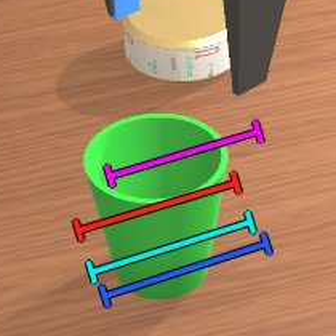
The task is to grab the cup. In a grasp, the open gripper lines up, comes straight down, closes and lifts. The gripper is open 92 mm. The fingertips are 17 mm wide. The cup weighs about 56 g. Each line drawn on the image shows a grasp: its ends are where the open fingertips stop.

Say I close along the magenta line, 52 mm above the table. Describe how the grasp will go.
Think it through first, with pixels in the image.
Open fingertips: (109, 176) and (258, 131)
Way in: a finger hits the cup at (103, 136).
Answer: A finger hits the cup on the way in.
